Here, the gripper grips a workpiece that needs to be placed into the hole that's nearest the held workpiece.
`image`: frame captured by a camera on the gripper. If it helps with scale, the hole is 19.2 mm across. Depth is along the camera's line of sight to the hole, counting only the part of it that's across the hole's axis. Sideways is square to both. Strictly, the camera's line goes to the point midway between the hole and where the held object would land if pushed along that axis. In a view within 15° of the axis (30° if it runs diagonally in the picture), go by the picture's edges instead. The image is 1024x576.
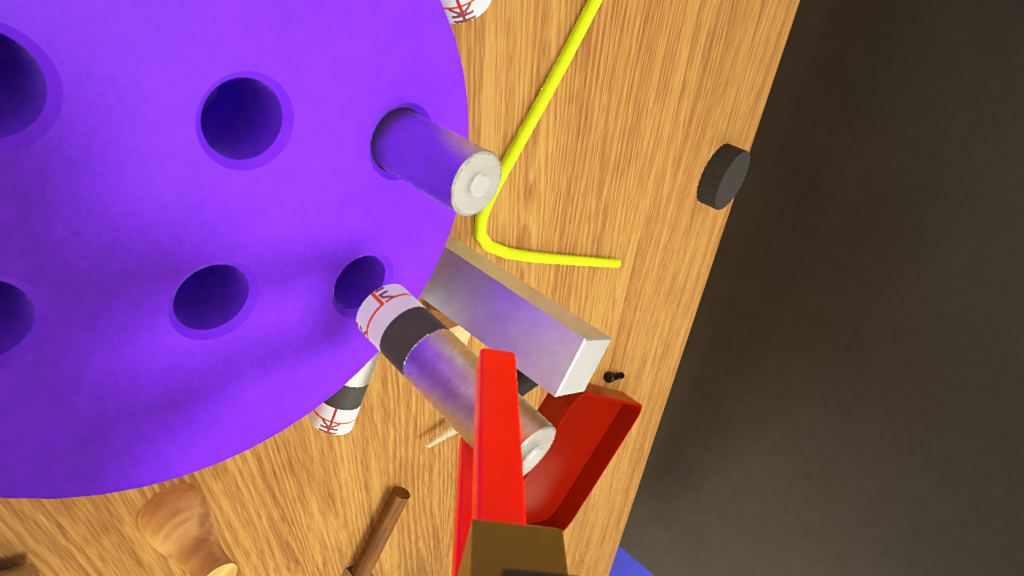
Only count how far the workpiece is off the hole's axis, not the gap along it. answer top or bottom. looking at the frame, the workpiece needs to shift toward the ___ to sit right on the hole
top
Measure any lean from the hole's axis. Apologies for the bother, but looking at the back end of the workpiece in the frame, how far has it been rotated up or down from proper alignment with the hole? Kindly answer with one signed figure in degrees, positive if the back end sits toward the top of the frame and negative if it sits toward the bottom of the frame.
-5°
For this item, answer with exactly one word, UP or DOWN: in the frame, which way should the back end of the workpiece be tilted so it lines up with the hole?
UP
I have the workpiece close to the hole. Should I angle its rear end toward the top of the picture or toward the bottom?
Top
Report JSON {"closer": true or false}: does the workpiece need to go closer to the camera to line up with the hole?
{"closer": false}
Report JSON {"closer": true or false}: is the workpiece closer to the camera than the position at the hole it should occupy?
{"closer": true}
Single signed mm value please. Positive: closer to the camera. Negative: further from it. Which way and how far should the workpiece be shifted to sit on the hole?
-1.1
